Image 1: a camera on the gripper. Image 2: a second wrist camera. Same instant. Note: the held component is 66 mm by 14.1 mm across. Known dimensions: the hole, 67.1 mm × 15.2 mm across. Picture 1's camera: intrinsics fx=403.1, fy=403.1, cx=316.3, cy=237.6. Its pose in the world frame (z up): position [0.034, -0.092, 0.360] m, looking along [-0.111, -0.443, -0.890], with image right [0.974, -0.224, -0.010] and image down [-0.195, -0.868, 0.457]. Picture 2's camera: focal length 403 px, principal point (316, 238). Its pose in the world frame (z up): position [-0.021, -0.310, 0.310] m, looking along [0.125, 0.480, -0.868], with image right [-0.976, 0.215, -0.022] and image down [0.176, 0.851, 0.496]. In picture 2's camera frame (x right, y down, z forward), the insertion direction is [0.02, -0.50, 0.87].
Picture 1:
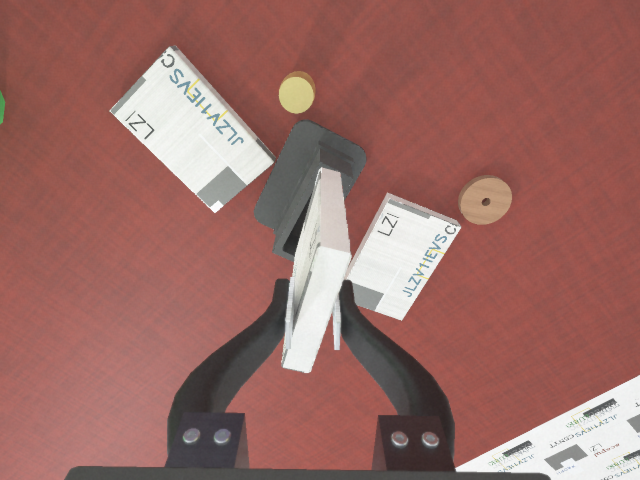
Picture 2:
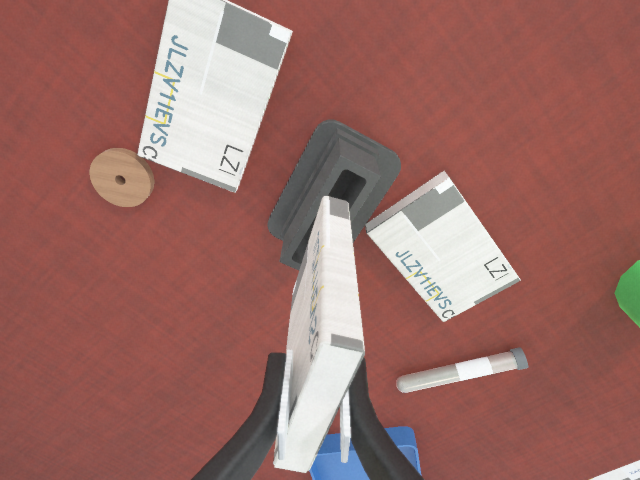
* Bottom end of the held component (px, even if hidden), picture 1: (316, 217)
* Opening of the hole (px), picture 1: (310, 217)
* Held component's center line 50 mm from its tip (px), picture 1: (315, 254)
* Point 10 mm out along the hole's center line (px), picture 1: (310, 223)
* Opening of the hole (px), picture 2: (327, 222)
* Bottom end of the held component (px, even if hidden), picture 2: (318, 250)
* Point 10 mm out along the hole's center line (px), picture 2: (327, 230)
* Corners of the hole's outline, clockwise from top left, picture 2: (344, 167), (368, 180), (312, 269), (290, 259)
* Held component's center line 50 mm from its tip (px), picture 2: (317, 309)
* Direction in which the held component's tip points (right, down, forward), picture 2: [0.02, -0.50, 0.86]
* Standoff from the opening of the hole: 18 mm
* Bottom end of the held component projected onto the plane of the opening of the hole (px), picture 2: (319, 234)
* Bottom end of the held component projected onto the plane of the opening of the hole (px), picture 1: (317, 206)

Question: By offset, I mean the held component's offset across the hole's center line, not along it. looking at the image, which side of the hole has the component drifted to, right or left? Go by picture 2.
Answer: left

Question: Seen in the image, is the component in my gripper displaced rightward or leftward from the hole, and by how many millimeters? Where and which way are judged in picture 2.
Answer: Leftward, 4 mm

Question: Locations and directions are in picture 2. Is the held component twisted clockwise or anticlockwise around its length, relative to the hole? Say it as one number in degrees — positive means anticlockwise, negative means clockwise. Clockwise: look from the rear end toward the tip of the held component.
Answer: +11.9

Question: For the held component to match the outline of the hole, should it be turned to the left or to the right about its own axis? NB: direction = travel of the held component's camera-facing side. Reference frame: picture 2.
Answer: Right

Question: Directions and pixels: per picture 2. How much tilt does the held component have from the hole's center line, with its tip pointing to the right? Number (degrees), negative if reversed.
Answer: -0.1

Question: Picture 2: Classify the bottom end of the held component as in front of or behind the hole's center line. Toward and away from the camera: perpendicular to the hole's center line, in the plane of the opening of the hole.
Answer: Behind

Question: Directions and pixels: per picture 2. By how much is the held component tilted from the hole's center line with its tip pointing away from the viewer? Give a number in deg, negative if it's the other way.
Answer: -0.4

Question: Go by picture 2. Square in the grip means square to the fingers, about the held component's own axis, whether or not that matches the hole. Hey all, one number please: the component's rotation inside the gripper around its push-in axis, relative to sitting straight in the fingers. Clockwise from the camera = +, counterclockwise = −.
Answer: 14.1°

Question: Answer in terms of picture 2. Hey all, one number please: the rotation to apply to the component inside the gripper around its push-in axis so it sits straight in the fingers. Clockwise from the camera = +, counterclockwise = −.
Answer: -14.1°

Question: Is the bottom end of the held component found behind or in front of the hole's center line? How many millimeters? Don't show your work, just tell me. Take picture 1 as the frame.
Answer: In front, 9 mm
